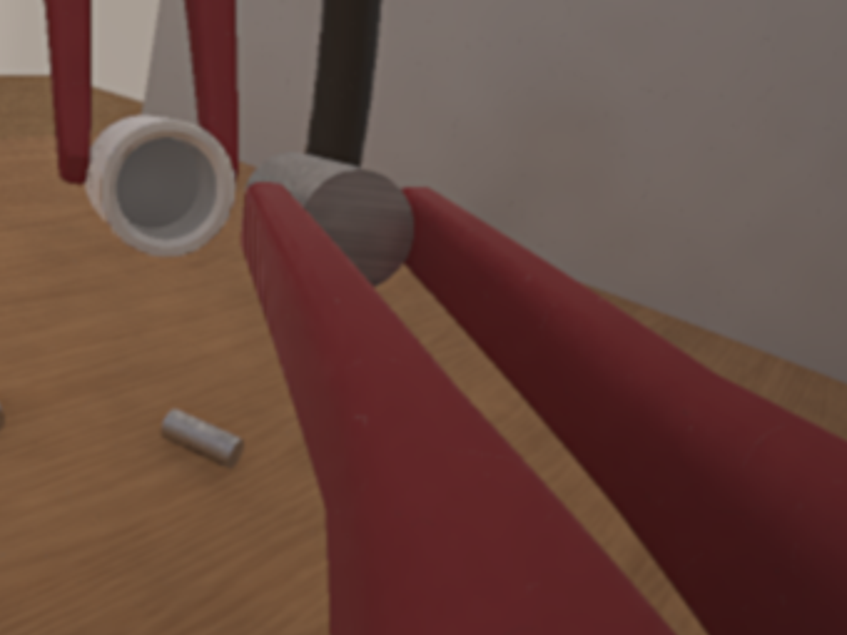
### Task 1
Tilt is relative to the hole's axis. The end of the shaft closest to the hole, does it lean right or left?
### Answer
It leans right.
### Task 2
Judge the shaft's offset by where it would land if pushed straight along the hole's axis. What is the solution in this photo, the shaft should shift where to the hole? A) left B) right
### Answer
A
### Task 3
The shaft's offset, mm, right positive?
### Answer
16.9 mm
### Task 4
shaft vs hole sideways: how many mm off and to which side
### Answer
16.9 mm, right
